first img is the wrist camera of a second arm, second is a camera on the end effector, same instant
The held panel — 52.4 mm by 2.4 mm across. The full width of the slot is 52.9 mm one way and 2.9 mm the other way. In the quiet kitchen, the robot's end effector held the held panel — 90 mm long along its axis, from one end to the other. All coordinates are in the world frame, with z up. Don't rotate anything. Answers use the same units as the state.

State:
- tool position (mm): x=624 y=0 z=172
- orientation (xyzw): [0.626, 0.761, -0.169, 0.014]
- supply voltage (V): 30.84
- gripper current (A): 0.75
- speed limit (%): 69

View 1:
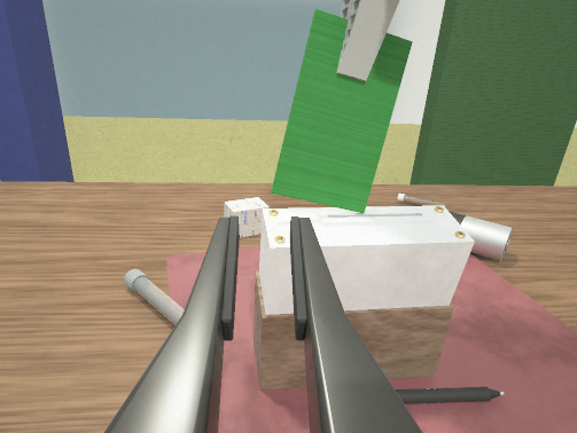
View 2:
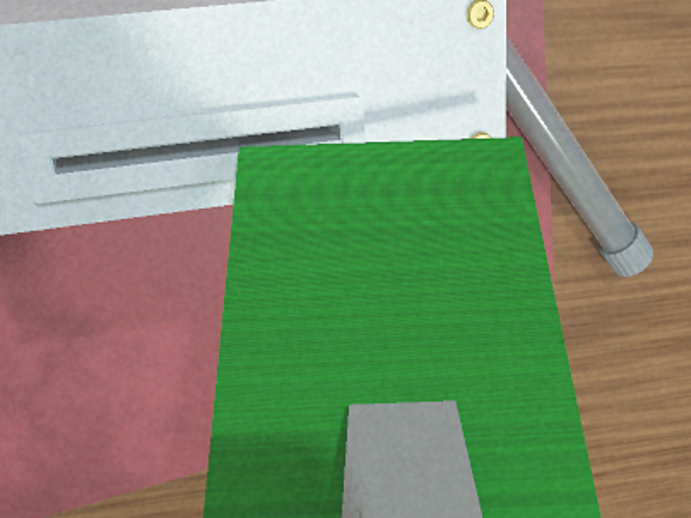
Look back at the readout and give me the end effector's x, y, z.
x=624 y=0 z=172

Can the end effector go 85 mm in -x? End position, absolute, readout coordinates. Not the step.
x=539 y=0 z=172
